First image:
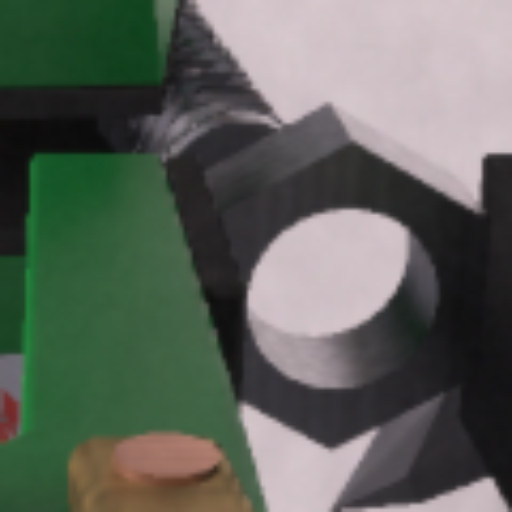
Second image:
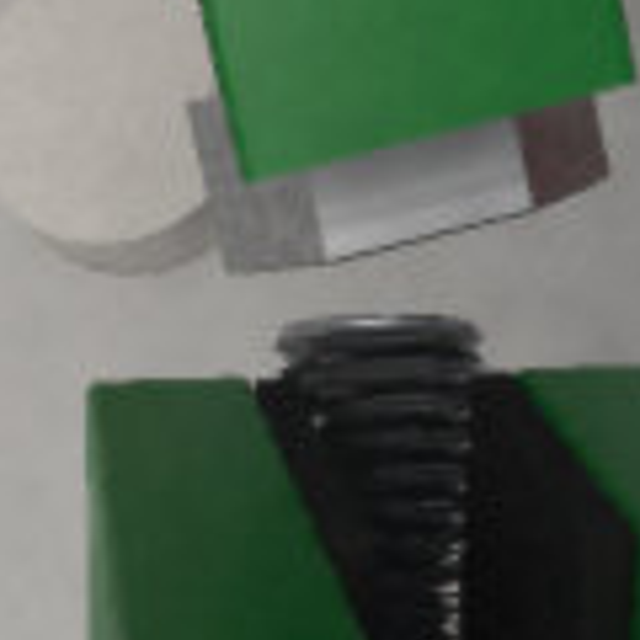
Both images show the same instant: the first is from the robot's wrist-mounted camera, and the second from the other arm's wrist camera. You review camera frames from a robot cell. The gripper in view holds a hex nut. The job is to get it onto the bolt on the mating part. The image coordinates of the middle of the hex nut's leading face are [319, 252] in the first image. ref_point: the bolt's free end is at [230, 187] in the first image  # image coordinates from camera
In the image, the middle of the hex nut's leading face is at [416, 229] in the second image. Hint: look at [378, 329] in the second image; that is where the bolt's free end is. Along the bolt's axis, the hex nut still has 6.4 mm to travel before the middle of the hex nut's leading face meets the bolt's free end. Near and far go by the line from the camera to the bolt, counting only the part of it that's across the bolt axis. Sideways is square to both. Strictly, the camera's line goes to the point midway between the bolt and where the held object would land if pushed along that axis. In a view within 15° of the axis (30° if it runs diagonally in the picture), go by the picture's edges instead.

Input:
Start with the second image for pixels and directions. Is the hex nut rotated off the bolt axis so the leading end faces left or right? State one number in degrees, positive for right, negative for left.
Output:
13
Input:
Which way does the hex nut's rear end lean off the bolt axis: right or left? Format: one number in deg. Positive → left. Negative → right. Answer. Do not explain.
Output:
13
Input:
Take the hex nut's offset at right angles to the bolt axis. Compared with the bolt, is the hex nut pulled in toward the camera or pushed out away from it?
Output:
Pushed out
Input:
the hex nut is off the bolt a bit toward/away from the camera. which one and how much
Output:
away, 5 mm
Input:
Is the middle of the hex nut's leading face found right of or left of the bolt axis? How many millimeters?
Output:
Right, 2 mm
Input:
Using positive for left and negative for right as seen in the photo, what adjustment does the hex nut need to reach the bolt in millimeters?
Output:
+2 mm
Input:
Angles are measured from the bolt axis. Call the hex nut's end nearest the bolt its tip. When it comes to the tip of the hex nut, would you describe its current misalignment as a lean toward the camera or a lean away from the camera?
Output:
Away
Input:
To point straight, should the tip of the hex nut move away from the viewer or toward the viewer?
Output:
toward
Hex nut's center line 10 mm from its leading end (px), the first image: [341, 299]
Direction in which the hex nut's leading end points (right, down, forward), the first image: [-0.01, -0.40, 0.92]
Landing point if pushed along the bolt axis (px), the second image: [415, 341]
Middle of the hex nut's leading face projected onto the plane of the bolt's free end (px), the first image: [286, 207]
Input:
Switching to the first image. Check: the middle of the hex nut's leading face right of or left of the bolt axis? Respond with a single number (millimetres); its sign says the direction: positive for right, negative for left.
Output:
2
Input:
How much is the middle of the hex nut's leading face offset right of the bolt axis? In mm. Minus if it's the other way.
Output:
2
